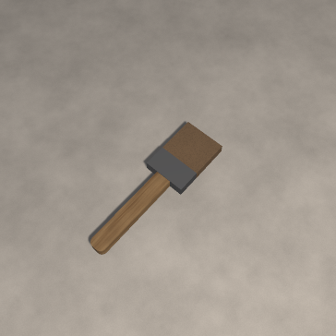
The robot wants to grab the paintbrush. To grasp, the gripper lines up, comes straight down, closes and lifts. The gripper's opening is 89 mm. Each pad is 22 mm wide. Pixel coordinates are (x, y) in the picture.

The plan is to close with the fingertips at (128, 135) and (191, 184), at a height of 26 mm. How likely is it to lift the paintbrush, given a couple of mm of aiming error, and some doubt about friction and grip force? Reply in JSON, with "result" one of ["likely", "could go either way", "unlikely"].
{"result": "unlikely"}
